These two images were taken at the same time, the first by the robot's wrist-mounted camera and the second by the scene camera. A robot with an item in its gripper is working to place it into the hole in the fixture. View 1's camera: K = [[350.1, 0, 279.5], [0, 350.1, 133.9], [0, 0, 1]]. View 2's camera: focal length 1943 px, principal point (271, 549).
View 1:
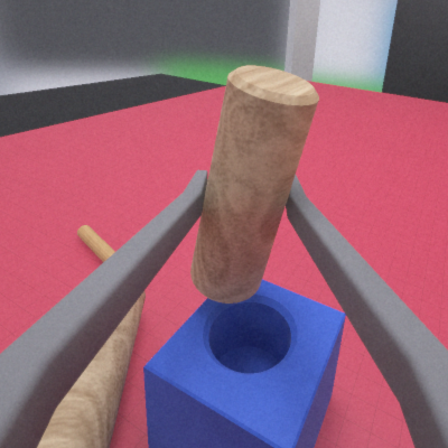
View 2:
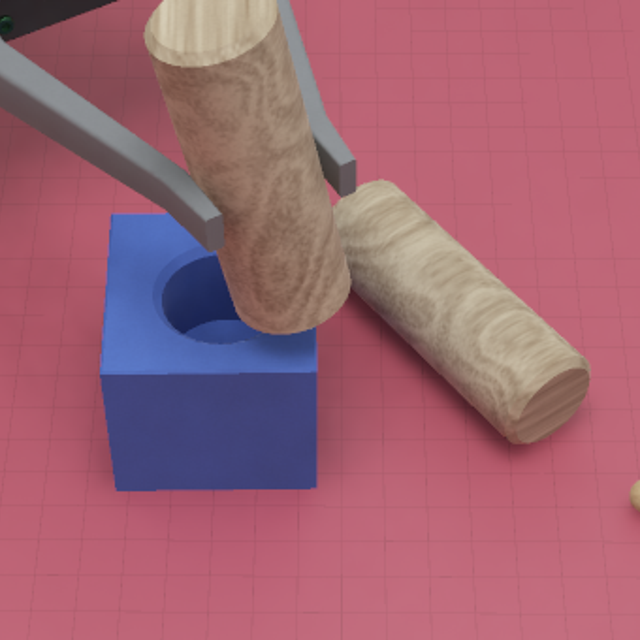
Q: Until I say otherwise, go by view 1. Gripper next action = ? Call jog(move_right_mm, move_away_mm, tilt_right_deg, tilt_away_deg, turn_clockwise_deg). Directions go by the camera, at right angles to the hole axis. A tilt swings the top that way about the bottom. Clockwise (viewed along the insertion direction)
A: jog(10.0, -16.9, -9, 7, 0)
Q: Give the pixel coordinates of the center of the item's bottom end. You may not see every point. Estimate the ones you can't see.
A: (226, 275)
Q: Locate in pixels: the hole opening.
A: (250, 329)
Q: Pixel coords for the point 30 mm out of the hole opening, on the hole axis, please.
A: (255, 258)
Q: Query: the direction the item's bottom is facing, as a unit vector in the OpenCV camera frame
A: [-0.24, 0.88, 0.41]
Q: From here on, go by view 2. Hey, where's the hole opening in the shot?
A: (222, 292)
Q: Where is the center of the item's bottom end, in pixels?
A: (294, 296)
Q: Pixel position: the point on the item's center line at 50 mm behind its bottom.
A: (243, 130)
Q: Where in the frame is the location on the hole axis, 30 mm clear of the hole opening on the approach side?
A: (216, 200)
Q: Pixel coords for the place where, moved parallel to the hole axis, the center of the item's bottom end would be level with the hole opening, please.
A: (294, 321)
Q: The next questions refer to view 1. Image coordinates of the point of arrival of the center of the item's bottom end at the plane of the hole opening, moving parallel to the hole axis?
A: (225, 293)
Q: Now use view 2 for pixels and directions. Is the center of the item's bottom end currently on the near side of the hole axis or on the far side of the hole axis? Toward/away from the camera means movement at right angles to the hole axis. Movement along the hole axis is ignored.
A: Near side
